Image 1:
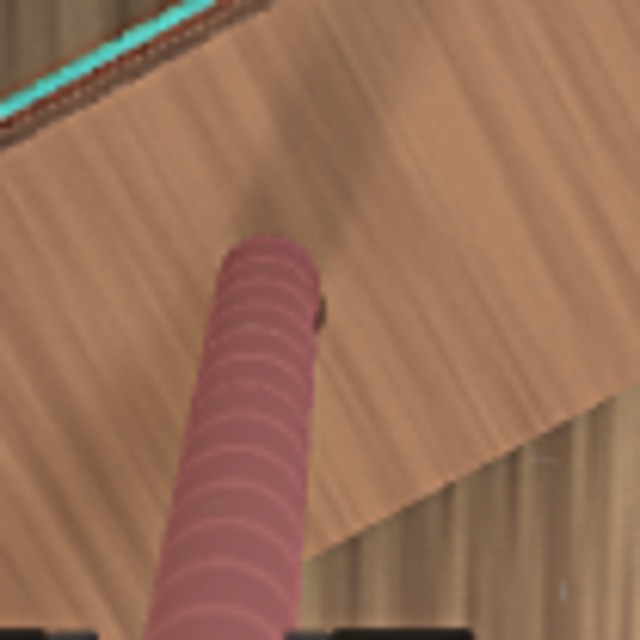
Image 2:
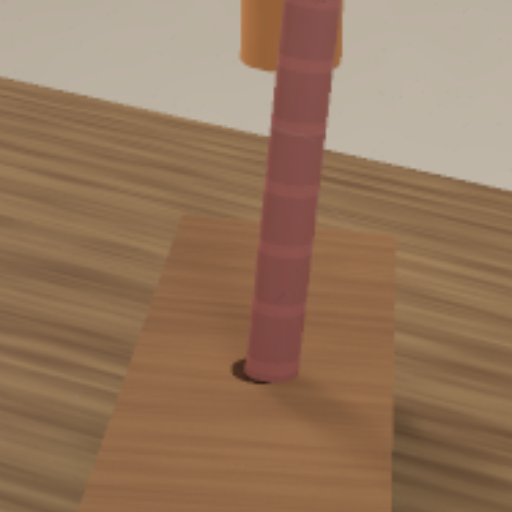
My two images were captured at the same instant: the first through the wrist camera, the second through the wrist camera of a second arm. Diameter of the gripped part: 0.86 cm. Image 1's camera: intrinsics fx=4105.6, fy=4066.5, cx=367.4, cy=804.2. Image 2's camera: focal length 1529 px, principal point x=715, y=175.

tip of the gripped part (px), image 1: x=268, y=284
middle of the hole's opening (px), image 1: x=268, y=311
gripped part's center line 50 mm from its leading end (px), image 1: x=252, y=404
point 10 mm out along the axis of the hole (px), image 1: x=273, y=328
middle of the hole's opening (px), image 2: x=259, y=370
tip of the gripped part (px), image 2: x=271, y=371
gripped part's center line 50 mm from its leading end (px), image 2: x=303, y=82
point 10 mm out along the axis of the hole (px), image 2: x=265, y=317
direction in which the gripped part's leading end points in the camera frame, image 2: [-0.17, 0.95, 0.26]
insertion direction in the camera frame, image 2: [-0.19, 0.92, 0.33]
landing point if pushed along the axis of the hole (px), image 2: x=271, y=374
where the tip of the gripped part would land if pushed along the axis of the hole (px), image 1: x=268, y=283

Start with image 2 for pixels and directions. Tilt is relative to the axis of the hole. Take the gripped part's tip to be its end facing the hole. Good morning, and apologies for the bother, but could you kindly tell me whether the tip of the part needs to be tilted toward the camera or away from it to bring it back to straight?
Away

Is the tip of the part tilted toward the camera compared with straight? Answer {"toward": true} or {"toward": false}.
{"toward": true}

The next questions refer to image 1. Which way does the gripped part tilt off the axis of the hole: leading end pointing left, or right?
right
